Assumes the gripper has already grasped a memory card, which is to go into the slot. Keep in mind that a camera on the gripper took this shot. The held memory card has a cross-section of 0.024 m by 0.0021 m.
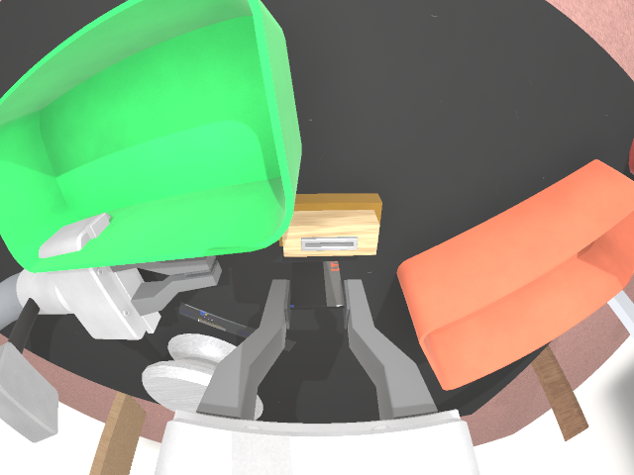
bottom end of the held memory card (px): (315,263)
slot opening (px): (329,245)
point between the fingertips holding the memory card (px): (317,291)
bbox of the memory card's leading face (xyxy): [292, 260, 337, 265]
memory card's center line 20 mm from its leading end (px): (316,289)
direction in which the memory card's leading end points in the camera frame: [-0.04, -0.55, 0.83]
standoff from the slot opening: 3 mm
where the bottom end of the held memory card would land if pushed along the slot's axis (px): (315,259)

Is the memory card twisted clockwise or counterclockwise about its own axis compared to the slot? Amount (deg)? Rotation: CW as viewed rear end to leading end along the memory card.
clockwise, 1°

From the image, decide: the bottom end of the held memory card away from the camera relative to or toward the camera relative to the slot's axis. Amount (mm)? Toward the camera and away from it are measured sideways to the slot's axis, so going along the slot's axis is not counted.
away, 9 mm

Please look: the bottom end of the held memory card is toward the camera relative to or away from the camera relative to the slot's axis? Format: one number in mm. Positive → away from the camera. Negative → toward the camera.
9

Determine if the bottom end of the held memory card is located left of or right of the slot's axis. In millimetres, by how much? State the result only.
left, 8 mm

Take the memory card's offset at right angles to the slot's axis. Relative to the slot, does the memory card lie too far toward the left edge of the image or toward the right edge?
It lies too far toward the left edge.

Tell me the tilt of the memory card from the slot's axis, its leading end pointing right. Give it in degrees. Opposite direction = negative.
-2

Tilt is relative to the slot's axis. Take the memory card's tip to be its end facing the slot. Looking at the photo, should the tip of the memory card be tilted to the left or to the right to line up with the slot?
To the right.
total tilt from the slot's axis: 2°
